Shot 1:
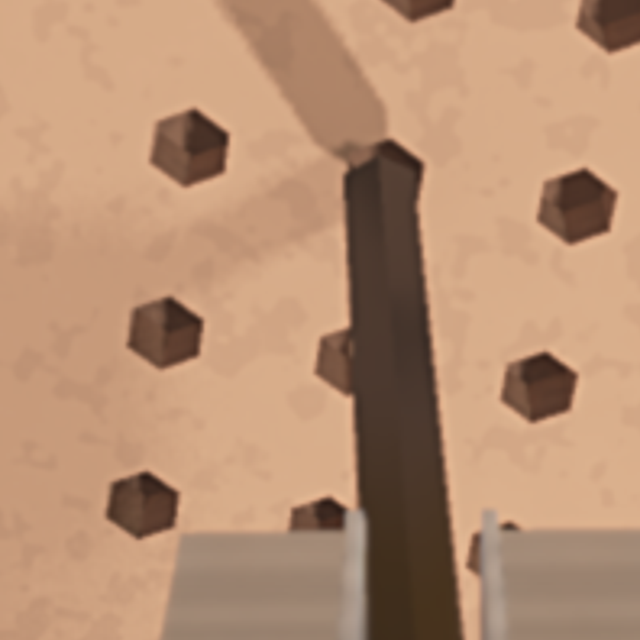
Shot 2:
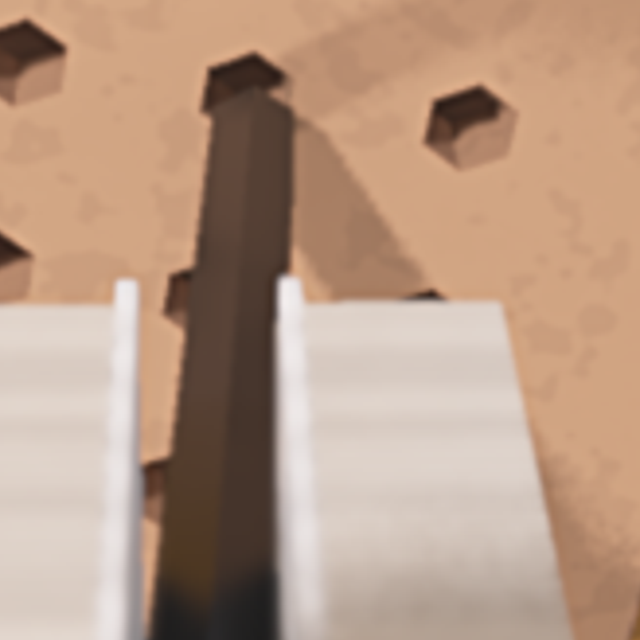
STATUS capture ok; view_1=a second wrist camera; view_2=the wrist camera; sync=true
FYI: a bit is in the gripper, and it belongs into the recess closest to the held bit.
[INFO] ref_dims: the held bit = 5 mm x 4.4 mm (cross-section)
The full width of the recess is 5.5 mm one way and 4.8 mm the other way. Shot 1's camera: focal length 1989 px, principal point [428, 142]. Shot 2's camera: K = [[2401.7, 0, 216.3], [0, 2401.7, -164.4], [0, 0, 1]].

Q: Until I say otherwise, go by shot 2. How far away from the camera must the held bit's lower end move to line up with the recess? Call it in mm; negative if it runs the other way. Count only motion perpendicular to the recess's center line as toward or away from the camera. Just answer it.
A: -0.5

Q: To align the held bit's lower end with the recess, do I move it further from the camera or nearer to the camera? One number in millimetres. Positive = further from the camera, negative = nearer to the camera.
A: -0.5
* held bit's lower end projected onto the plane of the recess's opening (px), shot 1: [379, 170]

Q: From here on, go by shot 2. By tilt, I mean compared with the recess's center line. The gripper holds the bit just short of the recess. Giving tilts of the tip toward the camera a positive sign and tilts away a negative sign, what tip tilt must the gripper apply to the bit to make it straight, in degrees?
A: +7.4°

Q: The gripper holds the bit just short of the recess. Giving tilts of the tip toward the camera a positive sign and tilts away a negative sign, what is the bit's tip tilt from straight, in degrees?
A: -7.4°
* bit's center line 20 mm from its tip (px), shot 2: [241, 294]
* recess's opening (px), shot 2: [247, 95]
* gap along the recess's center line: 2.8 mm

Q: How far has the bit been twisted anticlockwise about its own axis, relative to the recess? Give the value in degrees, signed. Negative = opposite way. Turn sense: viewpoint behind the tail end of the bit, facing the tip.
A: 9.8
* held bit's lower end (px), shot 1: [378, 188]
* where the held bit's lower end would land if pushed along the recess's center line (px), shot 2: [252, 103]

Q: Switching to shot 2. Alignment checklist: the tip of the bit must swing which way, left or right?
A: left

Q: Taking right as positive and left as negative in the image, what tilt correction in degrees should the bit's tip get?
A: -2.7°
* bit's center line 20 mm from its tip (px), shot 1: [393, 380]
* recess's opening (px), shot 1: [384, 177]
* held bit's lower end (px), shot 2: [253, 128]
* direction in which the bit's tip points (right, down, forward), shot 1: [-0.06, -0.48, 0.88]
